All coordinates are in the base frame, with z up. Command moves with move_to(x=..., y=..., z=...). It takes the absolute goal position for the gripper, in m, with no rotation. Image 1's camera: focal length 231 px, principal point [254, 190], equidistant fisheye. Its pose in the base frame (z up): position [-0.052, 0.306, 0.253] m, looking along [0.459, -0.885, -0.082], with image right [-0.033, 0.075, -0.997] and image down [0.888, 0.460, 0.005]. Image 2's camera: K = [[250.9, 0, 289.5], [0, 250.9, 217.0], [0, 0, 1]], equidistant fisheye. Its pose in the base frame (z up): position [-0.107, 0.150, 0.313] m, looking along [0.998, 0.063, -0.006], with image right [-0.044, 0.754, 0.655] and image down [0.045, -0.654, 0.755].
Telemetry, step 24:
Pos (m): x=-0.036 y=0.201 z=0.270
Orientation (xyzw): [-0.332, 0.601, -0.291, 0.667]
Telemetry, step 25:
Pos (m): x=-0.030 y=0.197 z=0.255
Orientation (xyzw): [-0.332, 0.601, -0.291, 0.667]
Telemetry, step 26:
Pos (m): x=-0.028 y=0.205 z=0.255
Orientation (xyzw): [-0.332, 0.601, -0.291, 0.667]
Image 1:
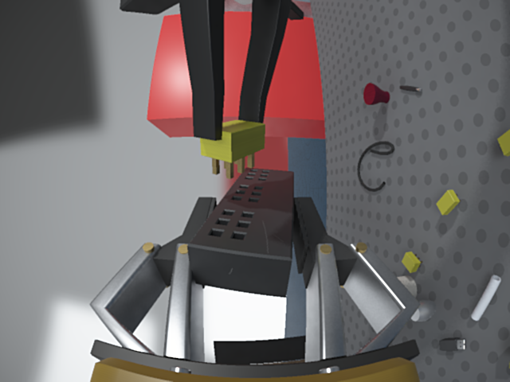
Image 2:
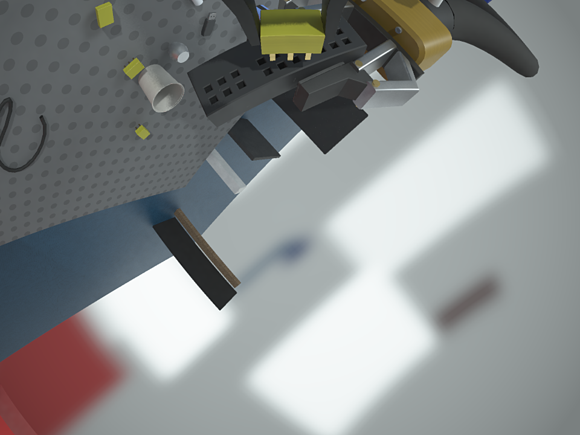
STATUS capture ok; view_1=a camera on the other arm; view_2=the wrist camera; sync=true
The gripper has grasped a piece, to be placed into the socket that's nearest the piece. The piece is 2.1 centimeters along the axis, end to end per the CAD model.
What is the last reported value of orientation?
[-0.332, 0.601, -0.291, 0.667]

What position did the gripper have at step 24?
x=-0.036 y=0.201 z=0.270
